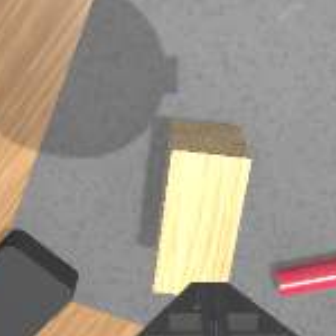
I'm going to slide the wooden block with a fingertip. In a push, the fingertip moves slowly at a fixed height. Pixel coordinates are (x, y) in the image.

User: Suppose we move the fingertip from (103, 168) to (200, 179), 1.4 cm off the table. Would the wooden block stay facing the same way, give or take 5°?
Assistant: No
